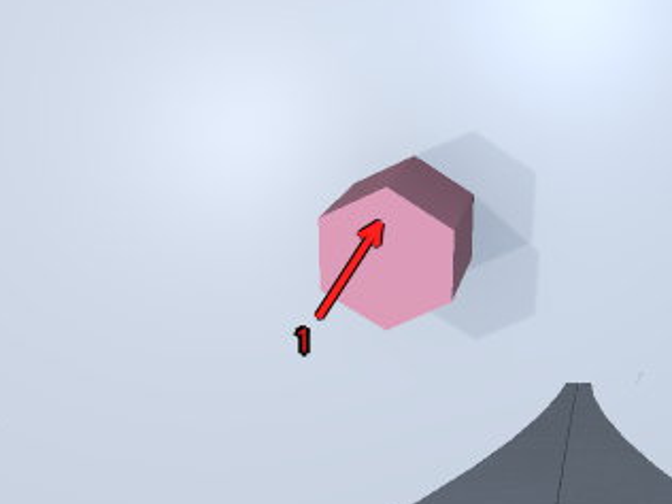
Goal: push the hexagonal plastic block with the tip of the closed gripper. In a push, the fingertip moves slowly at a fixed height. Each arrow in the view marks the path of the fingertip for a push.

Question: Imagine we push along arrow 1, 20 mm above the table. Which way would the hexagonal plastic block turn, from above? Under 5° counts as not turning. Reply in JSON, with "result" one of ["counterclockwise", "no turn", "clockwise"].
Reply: {"result": "clockwise"}
